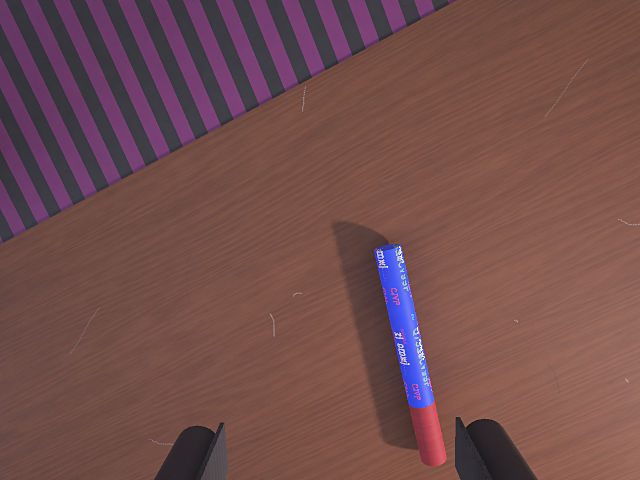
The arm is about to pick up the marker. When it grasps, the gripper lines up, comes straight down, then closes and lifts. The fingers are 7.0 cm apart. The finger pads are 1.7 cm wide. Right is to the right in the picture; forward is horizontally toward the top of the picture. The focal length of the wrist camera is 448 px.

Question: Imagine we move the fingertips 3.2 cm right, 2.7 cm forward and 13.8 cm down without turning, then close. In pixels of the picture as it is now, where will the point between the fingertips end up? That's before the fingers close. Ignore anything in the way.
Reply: (388, 263)

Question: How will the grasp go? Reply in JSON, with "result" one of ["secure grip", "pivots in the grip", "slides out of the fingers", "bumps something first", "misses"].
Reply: {"result": "secure grip"}

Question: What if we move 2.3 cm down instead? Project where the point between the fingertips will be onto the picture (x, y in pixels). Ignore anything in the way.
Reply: (338, 404)

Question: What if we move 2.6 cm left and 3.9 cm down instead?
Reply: (270, 383)

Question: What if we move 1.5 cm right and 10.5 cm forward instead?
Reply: (399, 86)

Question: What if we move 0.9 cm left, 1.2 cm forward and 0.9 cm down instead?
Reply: (310, 391)

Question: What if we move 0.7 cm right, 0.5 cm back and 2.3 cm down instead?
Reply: (359, 418)

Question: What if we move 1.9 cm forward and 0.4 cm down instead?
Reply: (340, 381)

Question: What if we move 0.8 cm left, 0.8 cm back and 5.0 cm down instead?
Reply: (318, 388)
